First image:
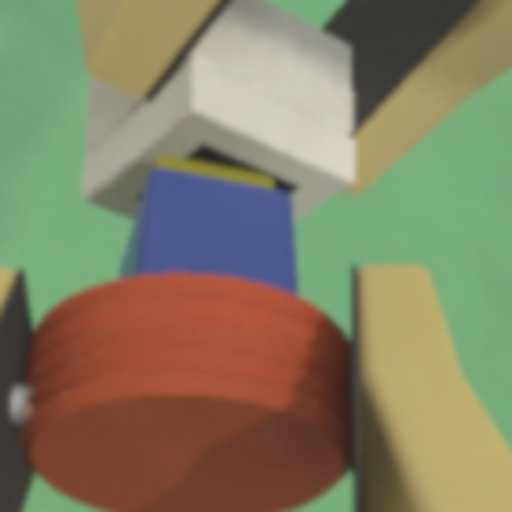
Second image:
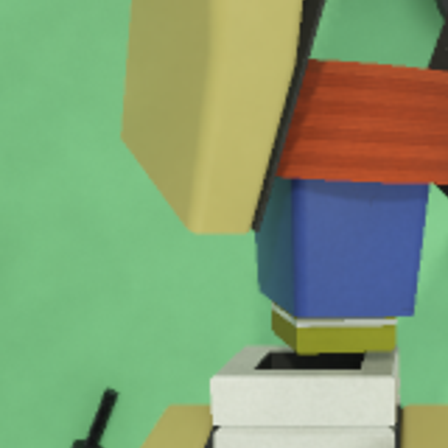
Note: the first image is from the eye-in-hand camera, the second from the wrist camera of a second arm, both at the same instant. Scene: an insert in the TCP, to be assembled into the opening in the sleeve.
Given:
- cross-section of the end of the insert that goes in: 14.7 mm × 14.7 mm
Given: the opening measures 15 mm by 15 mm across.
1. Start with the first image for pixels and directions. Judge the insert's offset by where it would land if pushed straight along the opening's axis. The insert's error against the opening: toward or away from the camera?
Toward
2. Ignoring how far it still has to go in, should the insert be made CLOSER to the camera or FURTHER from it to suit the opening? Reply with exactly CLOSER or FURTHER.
FURTHER
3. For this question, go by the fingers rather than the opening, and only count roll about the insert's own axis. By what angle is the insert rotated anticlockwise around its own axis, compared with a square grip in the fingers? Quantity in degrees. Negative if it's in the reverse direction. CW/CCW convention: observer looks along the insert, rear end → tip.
-18
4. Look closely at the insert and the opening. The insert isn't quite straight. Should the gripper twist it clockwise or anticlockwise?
clockwise
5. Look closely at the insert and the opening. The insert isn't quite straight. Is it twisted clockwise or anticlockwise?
anticlockwise
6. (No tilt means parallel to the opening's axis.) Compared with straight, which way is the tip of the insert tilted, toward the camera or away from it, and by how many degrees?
Away from the camera, 3°
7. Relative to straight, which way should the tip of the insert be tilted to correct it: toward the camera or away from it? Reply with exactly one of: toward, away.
toward
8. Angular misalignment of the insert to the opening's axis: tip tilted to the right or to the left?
Right
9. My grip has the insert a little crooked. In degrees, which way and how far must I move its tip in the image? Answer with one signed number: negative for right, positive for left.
2°
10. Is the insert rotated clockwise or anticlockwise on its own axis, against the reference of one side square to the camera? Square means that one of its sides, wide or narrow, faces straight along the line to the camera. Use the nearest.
Clockwise
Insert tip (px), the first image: (204, 198)
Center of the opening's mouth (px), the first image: (217, 192)
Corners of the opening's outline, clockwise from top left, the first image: (138, 198), (202, 145), (298, 187), (231, 234)
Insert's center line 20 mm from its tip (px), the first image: (196, 332)
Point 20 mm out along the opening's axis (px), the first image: (215, 327)
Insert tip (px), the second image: (332, 342)
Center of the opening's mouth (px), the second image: (312, 360)
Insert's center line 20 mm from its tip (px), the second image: (335, 204)
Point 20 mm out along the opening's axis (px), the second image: (307, 224)
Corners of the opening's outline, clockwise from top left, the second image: (270, 351), (364, 351), (358, 369), (254, 369)
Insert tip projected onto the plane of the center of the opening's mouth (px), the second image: (332, 362)
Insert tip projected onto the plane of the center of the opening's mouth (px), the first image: (204, 178)
